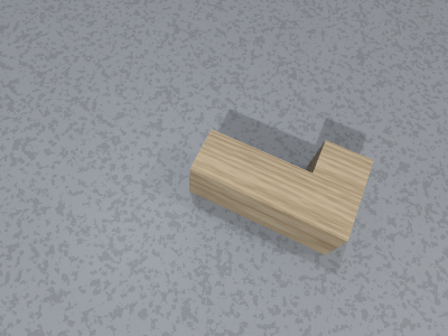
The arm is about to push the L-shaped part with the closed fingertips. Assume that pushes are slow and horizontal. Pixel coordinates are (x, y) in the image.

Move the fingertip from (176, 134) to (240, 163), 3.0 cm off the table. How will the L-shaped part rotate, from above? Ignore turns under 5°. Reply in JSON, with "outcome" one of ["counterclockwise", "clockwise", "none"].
{"outcome": "none"}
